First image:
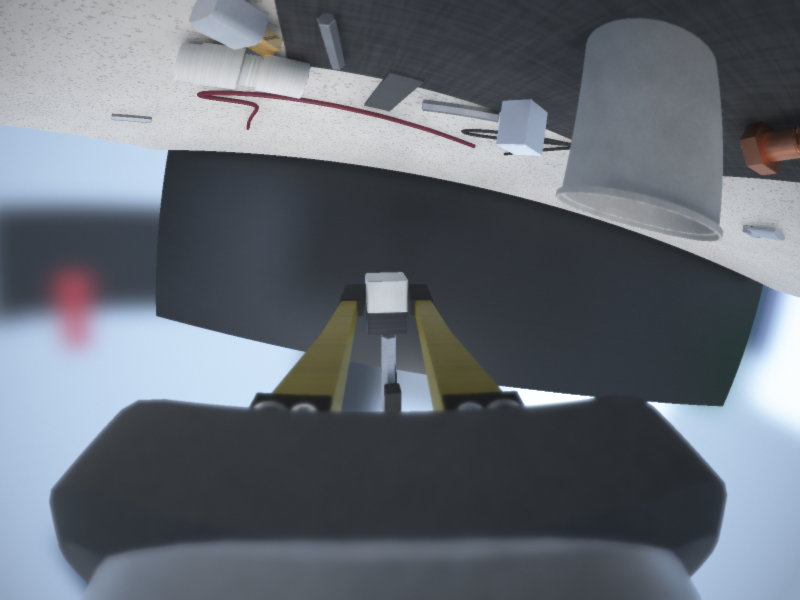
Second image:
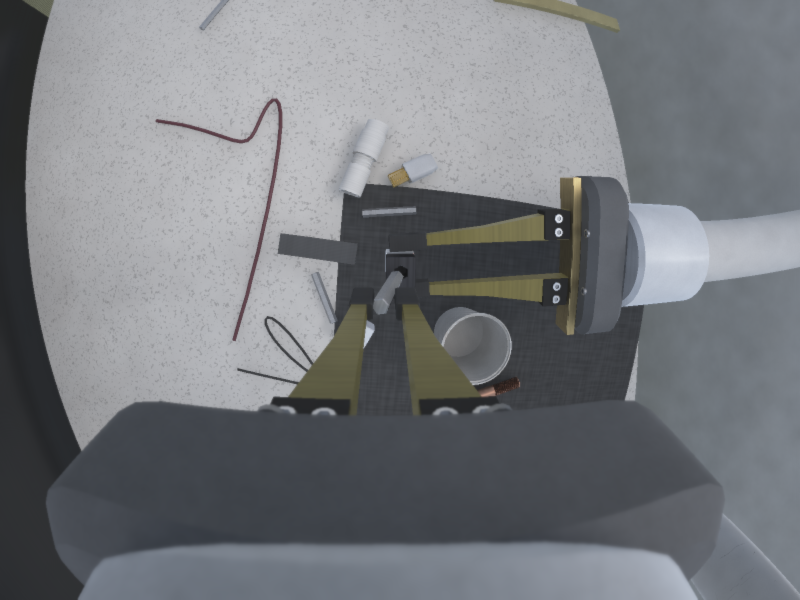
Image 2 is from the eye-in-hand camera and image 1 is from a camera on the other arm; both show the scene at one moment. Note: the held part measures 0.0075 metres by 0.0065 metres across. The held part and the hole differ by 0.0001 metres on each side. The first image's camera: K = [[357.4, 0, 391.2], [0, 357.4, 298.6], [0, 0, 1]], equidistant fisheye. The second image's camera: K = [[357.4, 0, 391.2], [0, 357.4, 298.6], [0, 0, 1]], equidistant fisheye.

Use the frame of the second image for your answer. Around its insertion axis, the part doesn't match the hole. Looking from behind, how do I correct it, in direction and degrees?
Counter-clockwise by 19°
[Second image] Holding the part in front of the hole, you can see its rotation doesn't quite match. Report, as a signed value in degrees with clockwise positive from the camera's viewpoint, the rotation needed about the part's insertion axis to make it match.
-19 degrees
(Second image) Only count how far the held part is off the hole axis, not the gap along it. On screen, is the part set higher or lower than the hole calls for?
lower
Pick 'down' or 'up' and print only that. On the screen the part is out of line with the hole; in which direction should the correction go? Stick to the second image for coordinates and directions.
up
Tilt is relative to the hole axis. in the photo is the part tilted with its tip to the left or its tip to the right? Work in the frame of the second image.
right
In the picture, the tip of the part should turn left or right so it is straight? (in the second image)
left
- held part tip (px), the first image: (388, 333)
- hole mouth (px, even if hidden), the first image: (386, 328)
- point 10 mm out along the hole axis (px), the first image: (386, 348)
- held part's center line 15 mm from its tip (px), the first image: (388, 360)
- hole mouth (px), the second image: (400, 272)
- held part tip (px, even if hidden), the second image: (396, 277)
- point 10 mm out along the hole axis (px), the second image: (401, 277)
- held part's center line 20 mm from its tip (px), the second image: (390, 287)
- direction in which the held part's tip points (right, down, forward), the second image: [0.15, -0.31, 0.94]
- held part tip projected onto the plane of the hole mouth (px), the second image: (396, 275)
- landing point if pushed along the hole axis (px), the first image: (388, 326)
